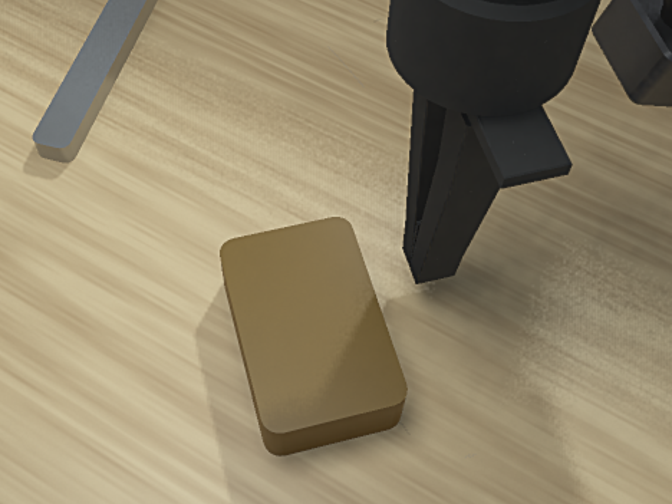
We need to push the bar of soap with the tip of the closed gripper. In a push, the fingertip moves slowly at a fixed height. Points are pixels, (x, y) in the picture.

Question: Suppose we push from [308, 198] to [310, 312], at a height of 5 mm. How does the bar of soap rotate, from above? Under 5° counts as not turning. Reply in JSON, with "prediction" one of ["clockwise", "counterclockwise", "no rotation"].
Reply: {"prediction": "no rotation"}
